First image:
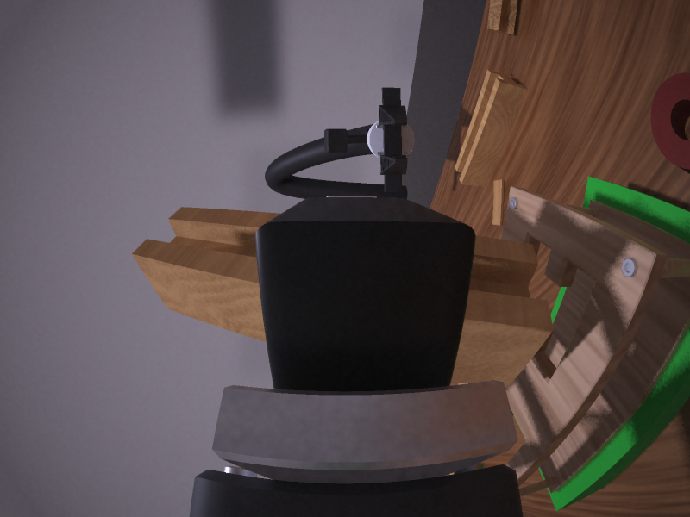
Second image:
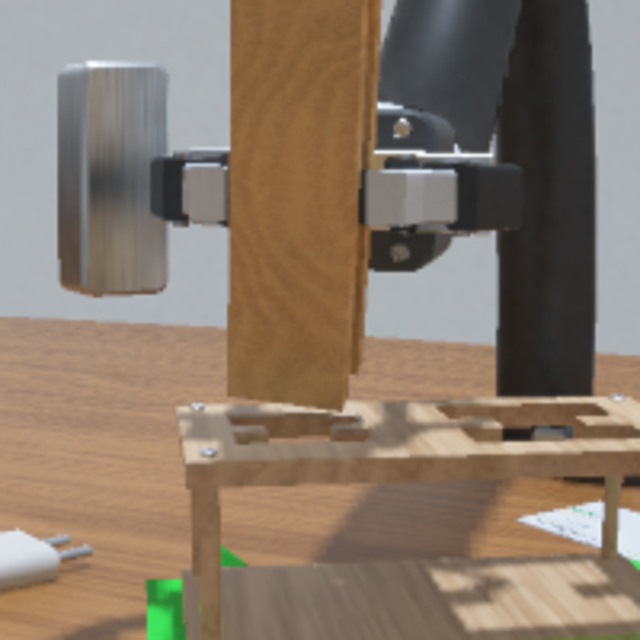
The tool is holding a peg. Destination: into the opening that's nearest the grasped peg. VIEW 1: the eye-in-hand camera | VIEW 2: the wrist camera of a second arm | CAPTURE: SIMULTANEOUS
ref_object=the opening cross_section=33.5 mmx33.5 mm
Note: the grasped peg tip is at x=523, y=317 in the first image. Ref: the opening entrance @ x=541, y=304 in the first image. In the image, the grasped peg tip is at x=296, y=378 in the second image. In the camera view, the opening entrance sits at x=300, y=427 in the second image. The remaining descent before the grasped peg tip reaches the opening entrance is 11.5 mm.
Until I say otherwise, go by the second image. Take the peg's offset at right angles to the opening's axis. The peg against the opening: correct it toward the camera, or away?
toward the camera
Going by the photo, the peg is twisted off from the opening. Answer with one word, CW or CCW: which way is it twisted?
CW
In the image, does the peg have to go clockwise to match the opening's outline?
No.
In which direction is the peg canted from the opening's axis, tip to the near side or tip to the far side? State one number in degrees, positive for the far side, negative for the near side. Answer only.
17
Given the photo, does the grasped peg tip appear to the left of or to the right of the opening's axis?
Left
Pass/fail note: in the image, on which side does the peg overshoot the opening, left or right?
Left
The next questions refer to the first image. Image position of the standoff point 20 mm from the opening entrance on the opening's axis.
x=488, y=306
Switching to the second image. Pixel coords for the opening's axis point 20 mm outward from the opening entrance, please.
x=299, y=349
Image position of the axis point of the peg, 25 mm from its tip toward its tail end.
x=300, y=289
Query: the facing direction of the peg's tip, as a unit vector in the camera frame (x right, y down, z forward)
[0.00, 0.85, 0.52]
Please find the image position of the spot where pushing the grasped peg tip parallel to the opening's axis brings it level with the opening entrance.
x=296, y=421
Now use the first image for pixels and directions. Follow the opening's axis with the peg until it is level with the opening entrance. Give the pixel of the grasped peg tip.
x=552, y=315
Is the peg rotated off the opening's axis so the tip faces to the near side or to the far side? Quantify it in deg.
Near side, 15°
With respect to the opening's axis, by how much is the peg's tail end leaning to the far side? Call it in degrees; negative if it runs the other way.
15
